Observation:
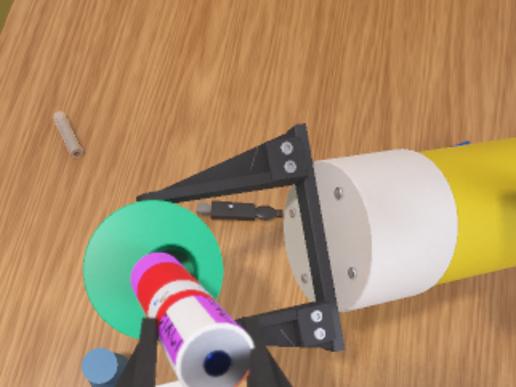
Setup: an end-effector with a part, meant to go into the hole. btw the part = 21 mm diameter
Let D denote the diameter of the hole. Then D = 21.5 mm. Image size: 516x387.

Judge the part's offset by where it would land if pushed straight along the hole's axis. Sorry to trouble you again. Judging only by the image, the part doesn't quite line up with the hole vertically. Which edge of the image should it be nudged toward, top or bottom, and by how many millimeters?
Top, 2.7 mm

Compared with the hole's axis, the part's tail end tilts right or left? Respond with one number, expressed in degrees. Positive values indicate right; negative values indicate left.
14

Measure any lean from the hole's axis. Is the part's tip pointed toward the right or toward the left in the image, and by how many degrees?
Toward the left, 14°

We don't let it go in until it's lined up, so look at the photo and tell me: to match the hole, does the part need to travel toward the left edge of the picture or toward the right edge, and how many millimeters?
Toward the right edge, 5.5 mm

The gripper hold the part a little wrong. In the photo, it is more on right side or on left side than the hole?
Left side

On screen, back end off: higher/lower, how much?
Lower, 18°

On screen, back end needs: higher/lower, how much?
Higher, 18°
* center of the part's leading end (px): (157, 278)
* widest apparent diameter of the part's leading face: 53 px
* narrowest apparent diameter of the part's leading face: 49 px
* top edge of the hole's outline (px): (171, 244)
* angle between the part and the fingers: 20 degrees

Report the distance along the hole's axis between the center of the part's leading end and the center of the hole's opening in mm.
Unclear from nearly end-on: probably 0 to 15 mm. A look from the side would help.
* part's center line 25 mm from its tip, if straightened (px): (154, 276)
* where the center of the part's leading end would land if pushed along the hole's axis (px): (157, 278)
